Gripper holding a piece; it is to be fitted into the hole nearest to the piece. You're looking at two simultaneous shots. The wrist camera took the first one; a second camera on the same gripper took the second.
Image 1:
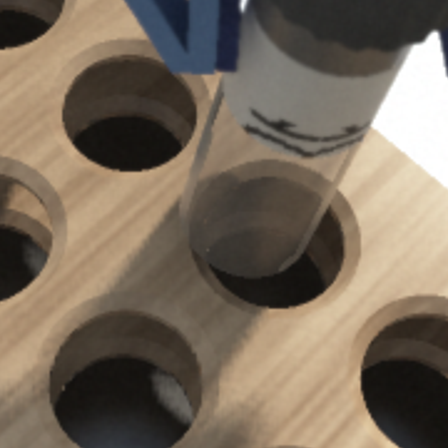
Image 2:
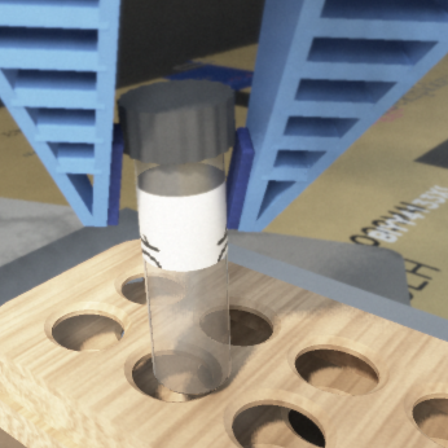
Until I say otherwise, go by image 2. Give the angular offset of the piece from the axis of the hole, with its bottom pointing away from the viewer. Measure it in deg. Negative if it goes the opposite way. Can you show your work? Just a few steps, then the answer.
Bottom at (192, 371)
50 mm back along its center line: (178, 148)
If it were straight, that would be at (203, 144)
The difference has a component of 3.1 px toward the viewer
At about 1.79 px/mm, that's 3.1 / 1.79 = 1.7 mm
Its rear end leans asin(1.7 / 50) = 2° that way, so its bottom points away from the viewer
So: 2
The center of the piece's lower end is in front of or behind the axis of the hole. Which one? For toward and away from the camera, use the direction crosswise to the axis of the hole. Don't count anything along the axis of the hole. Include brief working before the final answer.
Image 2: bottom at (192, 371), hole at (172, 369)
Image 1: bottom at (244, 218), hole at (275, 236)
Let g be the gap along the axis, d the offset away from image 2's camera, and s the offset to the right in image 2
s ≈ 4.0 mm
In image 2 it looks -0.1 mm out along the axis: 0.79 g + 0.61 d - 0.01 s = -0.1
In image 1 it looks 0.9 mm out along the axis: 0.44 g - 0.89 d - 0.12 s = 0.9
Solving: g = 0.8 mm, d = -1.1 mm
So: In front
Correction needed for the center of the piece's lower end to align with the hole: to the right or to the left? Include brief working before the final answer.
Bottom at (192, 371), hole at (172, 369)
Gap along the axis ≈ 0.8 mm
Pushed straight in, it lands at (191, 374)
Its miss has a component of 19.3 px to the right
Scale that way ≈ 4.77 px/mm
Offset = 19.3 / 4.77 = 4.0 mm
So: Left
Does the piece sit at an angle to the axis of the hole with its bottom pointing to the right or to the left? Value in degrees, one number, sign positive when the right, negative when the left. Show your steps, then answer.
Bottom at (192, 371)
50 mm back along its center line: (178, 148)
If it were straight, that would be at (203, 144)
The difference has a component of 24.8 px to the left
At about 5.63 px/mm, that's 24.8 / 5.63 = 4.4 mm
Its rear end leans asin(4.4 / 50) = 5° that way, so its bottom points to the right
So: 5
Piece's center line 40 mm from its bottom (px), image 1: (326, 28)
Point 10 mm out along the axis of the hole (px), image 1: (286, 198)
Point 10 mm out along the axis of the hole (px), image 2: (174, 329)
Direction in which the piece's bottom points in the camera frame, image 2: [0.11, 0.90, 0.42]
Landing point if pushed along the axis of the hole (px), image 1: (243, 221)
